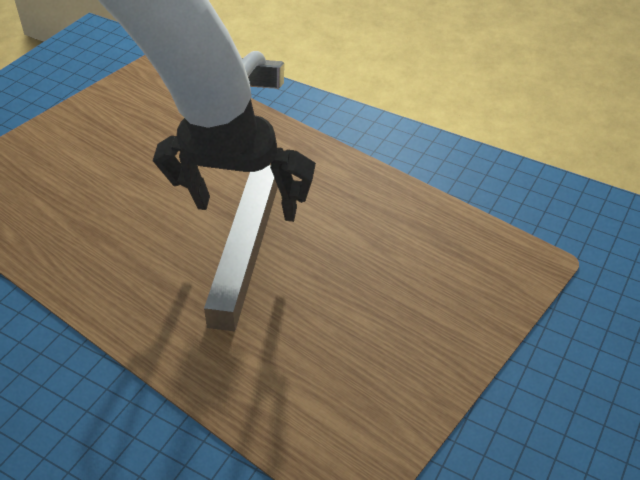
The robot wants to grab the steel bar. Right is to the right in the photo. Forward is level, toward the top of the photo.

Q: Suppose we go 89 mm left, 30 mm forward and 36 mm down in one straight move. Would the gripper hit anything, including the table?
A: Yes.
